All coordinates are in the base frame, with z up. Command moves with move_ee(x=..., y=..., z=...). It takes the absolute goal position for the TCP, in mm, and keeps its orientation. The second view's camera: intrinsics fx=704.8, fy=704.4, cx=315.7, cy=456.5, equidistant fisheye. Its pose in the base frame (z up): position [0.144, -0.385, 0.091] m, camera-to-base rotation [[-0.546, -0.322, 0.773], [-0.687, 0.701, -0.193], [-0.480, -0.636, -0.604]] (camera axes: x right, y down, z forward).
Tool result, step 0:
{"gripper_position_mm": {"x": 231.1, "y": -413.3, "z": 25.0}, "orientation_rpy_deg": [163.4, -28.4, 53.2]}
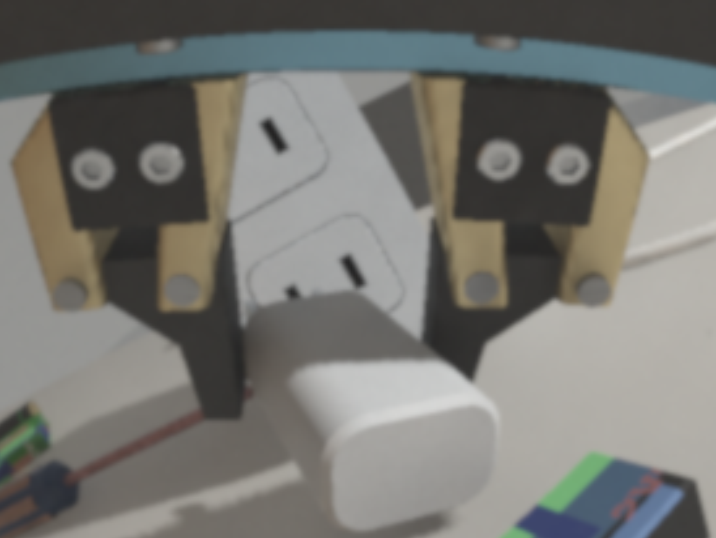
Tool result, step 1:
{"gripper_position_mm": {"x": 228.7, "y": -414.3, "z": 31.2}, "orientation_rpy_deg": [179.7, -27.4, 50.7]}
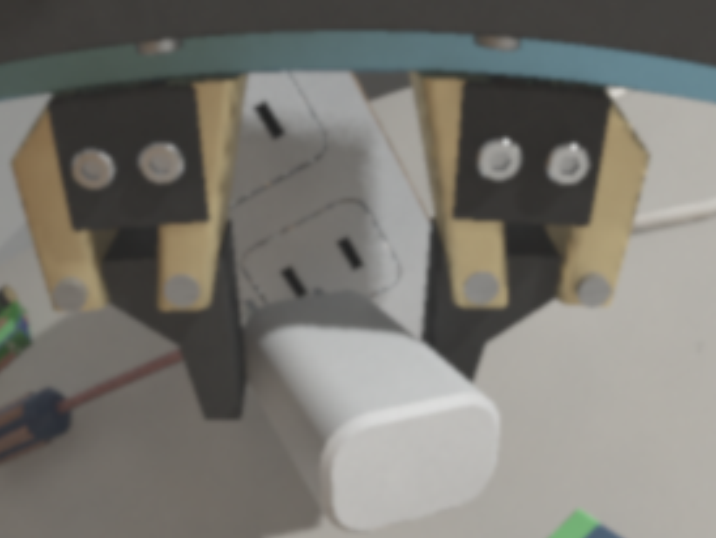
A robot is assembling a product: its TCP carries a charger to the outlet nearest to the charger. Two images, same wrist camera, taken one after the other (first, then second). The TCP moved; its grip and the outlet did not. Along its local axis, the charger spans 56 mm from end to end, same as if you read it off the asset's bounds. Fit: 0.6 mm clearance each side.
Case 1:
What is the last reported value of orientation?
[179.7, -27.4, 50.7]
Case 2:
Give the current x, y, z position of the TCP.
{"x": 228.7, "y": -414.3, "z": 31.2}
